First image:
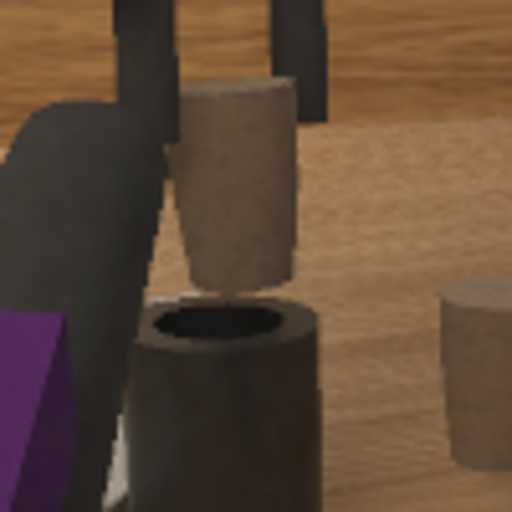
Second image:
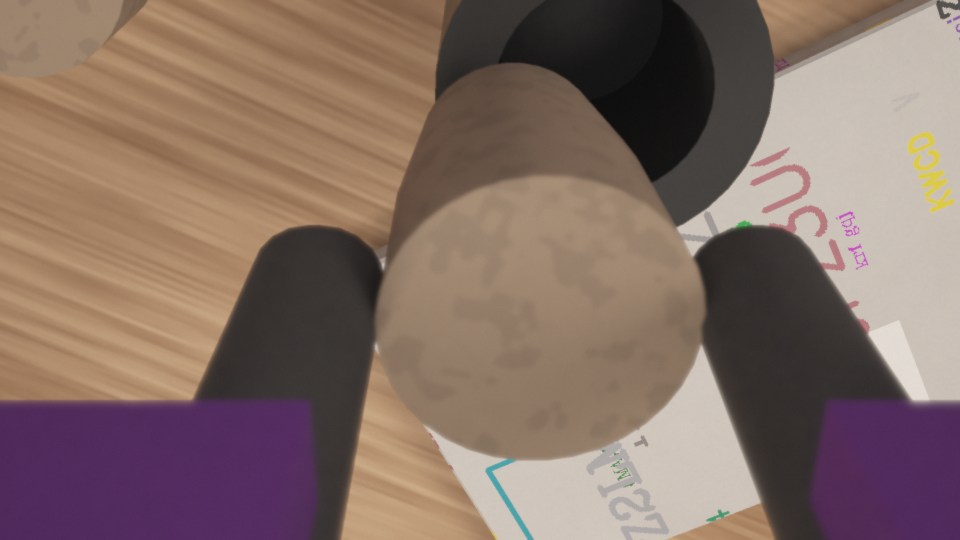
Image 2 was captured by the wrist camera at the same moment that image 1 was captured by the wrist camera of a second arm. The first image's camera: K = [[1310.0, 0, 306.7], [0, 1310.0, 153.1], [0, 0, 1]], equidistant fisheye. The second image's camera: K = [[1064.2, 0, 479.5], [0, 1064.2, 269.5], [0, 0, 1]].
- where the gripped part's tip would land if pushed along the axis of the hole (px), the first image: (243, 305)
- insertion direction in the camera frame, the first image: [0.02, 0.99, 0.15]
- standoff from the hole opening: 5.3 mm
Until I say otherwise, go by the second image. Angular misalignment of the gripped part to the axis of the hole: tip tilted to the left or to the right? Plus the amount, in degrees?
2° left
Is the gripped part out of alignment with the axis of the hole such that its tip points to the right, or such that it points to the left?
left
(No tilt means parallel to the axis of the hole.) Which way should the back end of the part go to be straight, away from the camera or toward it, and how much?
Toward the camera, 2 degrees.
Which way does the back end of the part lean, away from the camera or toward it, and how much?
Away from the camera, 2 degrees.
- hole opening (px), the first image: (218, 320)
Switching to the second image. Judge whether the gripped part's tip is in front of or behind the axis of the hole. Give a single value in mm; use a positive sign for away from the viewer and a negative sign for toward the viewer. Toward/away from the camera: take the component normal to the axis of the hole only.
2.7
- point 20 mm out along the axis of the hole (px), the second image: (625, 150)
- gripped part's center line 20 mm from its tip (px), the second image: (523, 227)
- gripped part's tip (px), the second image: (510, 151)
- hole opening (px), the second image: (604, 93)
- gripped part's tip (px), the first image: (243, 279)
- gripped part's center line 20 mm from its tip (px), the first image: (234, 182)
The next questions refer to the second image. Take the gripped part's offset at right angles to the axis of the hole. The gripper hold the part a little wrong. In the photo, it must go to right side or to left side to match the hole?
Right side
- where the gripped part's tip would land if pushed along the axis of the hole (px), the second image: (509, 136)
